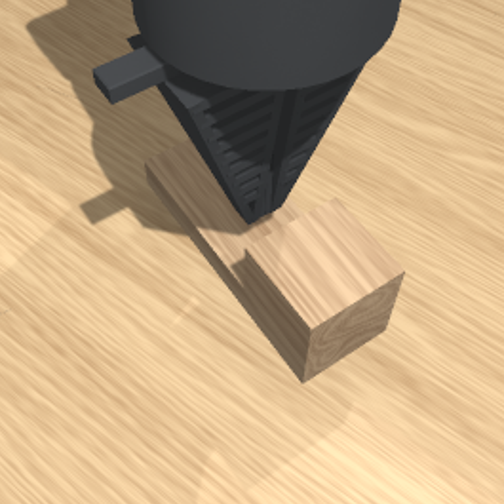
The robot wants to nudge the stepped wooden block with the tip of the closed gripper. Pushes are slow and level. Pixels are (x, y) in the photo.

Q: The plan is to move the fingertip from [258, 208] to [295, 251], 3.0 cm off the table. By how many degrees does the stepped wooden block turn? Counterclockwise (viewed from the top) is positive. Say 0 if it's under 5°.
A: 0
